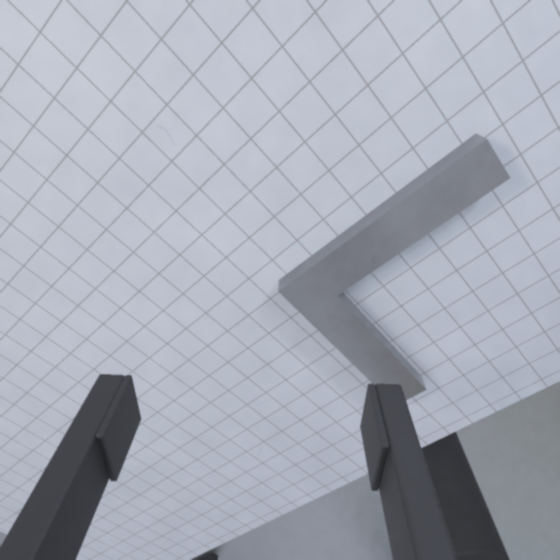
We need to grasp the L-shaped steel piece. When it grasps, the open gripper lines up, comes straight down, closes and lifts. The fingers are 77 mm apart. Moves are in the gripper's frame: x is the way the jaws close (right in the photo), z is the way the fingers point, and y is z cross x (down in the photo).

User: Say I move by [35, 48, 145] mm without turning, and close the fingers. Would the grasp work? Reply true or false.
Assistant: true

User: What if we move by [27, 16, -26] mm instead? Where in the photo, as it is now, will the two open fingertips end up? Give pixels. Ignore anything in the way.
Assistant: [204, 503] and [458, 512]

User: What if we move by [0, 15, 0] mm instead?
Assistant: [143, 426] and [358, 433]

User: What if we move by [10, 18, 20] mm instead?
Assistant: [185, 391] and [375, 398]

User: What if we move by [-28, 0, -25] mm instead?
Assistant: [13, 458] and [280, 468]
